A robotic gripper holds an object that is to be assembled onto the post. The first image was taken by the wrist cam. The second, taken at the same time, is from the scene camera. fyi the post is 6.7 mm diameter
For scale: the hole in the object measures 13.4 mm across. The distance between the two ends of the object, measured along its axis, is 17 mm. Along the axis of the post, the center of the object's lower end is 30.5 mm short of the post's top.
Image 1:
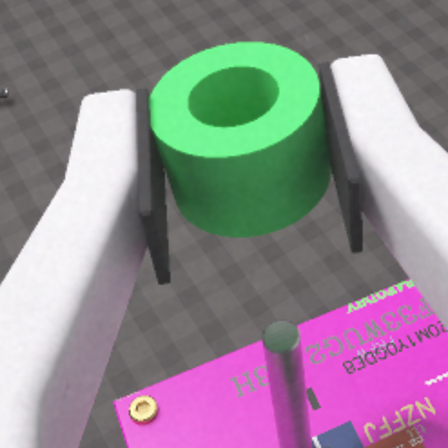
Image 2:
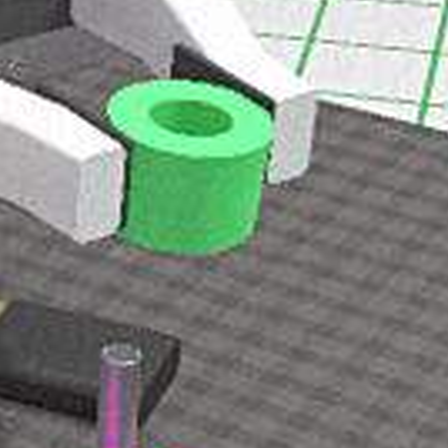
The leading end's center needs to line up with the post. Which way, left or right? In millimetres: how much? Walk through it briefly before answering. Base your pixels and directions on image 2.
Leading end at [173, 214], post at [121, 352]
Gap along the axis ≈ 30.5 mm
Pushed straight on, it lands at [161, 377]
Its miss has a component of 41.0 px right
Scale that way ≈ 6.09 px/mm
Offset = 41.0 / 6.09 = 6.7 mm
Answer: Left, 6.7 mm
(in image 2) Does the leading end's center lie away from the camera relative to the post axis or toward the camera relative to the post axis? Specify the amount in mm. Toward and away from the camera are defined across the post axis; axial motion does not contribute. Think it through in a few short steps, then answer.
Image 2: leading end at [173, 214], post at [121, 352]
Image 1: leading end at [252, 177], post at [281, 335]
Let g be the gap along the axis, d the offset away from image 2's camera, and s the offset to the right in image 2
s ≈ 6.7 mm
In image 2 it looks 22.2 mm out along the axis: 0.85 g + 0.53 d - 0.01 s = 22.2
In image 1 it looks 24.3 mm out along the axis: 0.53 g - 0.67 d + 0.52 s = 24.3
Solving: g = 30.5 mm, d = -6.9 mm
Answer: Toward, 6.9 mm
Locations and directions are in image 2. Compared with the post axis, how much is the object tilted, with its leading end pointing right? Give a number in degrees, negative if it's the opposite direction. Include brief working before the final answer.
Leading end at [173, 214]
10 mm back along its center line: [183, 157]
If it were straight, that would be at [177, 156]
The difference has a component of 5.8 px right
At about 6.6 px/mm, that's 5.8 / 6.6 = 0.9 mm
Its upper end leans asin(0.9 / 10) = 5° that way, so its leading end points left
Answer: -5
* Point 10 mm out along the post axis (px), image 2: [124, 301]
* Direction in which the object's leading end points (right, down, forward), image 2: [-0.05, 0.83, 0.56]
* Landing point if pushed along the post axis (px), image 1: [268, 290]
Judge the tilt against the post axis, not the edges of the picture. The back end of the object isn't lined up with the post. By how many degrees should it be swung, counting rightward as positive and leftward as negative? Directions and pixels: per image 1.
+4°
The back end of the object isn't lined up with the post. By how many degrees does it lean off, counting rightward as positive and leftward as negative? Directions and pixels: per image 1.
-4°
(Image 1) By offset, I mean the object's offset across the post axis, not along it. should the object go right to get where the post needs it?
yes
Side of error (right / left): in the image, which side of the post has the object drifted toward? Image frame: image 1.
Left
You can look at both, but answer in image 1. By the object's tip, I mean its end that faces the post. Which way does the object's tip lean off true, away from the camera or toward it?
Toward
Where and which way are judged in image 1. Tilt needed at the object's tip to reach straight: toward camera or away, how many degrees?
Away, 3°
